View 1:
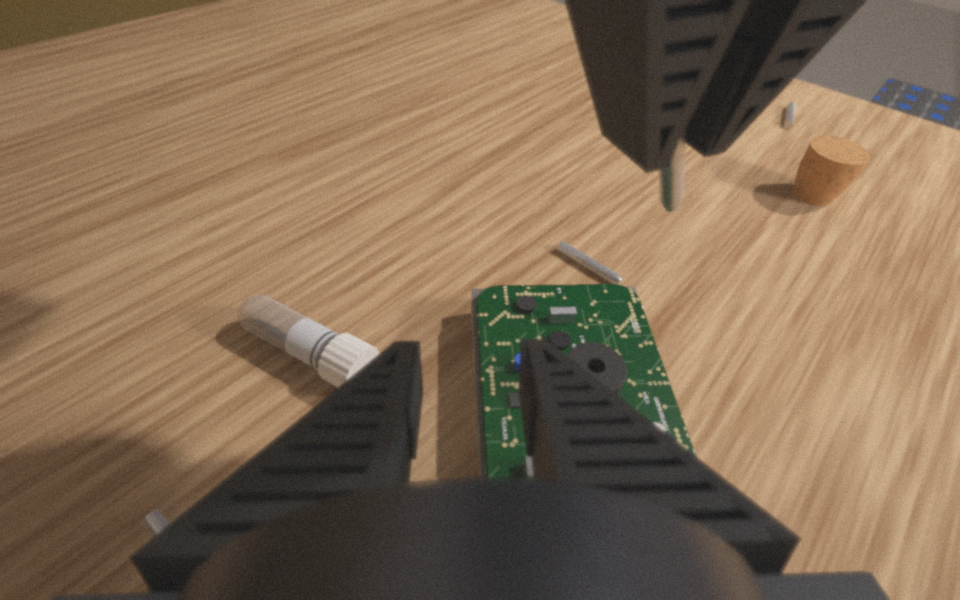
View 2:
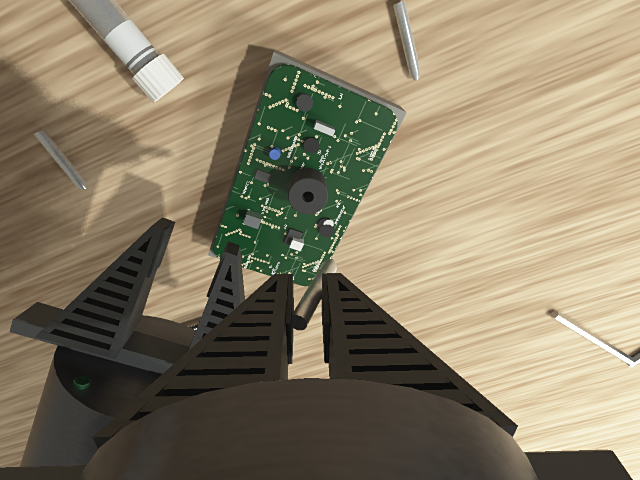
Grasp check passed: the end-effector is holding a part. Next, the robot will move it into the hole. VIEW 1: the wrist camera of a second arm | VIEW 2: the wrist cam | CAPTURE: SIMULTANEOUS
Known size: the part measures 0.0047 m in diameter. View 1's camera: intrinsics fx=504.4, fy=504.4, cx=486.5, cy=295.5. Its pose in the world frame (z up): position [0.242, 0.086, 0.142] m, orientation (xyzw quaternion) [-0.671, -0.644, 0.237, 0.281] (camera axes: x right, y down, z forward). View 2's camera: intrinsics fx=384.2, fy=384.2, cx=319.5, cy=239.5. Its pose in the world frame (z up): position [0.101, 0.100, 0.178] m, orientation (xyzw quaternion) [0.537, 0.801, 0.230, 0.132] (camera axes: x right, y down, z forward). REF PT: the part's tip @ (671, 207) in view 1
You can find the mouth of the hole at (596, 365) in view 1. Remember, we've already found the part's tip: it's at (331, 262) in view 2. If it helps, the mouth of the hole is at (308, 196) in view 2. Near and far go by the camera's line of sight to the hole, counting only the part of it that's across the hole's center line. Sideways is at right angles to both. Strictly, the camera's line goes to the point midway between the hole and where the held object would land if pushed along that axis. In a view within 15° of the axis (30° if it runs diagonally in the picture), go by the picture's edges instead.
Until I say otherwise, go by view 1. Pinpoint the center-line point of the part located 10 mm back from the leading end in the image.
(671, 170)
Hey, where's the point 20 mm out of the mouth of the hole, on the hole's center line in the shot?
(612, 318)
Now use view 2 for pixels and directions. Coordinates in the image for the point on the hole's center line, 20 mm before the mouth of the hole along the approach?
(308, 218)
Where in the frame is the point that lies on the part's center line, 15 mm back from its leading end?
(316, 289)
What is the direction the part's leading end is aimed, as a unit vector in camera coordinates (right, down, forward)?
[0.30, -0.44, 0.85]
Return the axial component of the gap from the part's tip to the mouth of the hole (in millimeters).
51
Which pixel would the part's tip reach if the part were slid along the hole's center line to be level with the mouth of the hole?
(324, 194)
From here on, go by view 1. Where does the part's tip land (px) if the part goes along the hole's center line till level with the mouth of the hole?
(614, 354)
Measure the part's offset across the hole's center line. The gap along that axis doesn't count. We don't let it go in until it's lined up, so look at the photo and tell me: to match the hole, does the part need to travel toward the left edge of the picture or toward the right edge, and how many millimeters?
Toward the left edge, 4 mm
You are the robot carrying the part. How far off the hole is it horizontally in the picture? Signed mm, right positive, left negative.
+4 mm
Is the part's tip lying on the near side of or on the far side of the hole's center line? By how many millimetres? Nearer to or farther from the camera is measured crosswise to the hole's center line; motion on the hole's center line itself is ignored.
6 mm to the far side
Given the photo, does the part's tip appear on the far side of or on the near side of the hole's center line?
Far side
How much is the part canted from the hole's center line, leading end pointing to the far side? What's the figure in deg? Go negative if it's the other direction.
+13
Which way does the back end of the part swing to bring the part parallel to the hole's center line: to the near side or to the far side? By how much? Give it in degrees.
13 degrees to the far side
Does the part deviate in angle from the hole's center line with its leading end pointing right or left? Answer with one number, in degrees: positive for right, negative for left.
+15
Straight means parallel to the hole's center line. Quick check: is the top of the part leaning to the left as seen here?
Yes.
